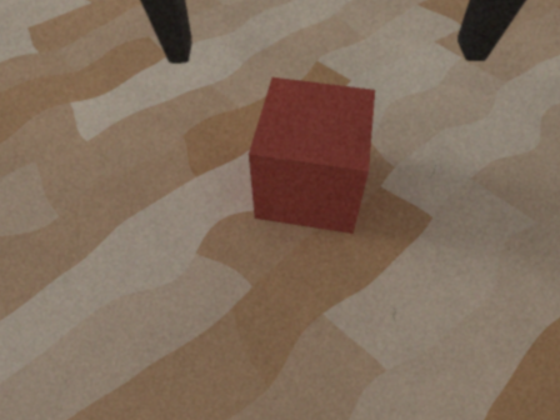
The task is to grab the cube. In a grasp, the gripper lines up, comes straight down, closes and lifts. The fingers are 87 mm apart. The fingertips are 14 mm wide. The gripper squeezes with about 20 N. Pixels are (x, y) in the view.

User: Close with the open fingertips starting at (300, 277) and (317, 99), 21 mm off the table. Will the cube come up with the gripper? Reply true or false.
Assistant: true
